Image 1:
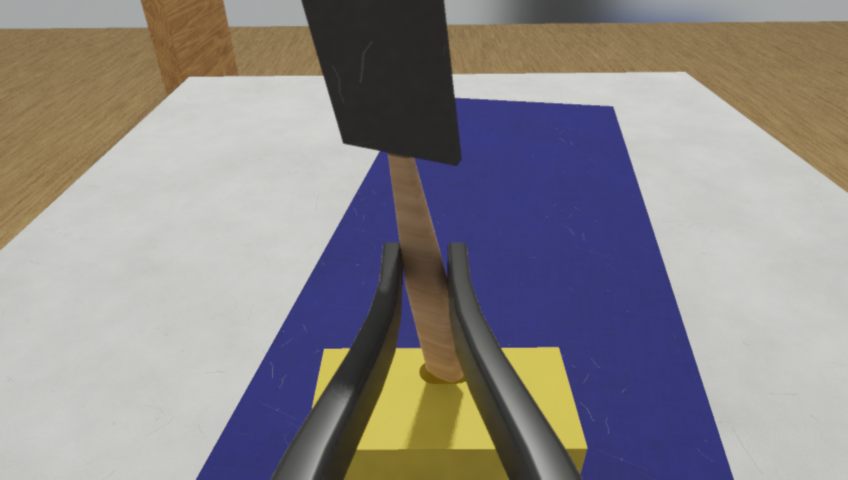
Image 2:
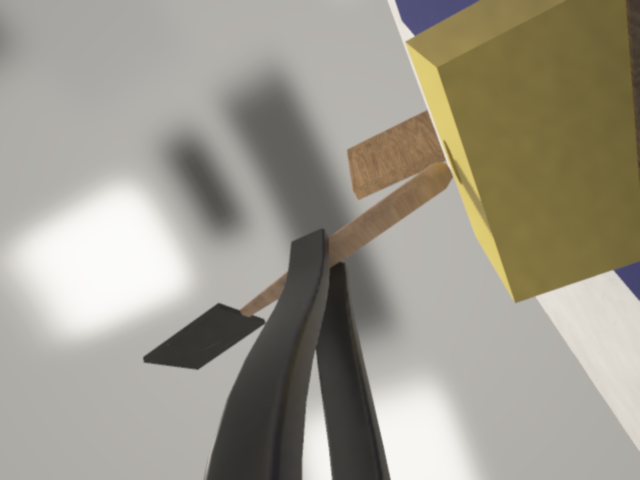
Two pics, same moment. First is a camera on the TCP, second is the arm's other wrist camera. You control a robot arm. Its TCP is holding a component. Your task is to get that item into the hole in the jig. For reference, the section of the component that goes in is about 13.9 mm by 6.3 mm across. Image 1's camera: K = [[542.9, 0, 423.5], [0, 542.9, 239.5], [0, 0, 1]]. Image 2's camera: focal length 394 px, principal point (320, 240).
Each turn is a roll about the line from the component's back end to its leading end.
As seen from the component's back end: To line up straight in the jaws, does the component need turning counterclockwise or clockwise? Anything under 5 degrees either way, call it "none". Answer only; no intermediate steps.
Counterclockwise
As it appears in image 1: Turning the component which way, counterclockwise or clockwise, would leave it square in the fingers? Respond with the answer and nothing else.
Counterclockwise
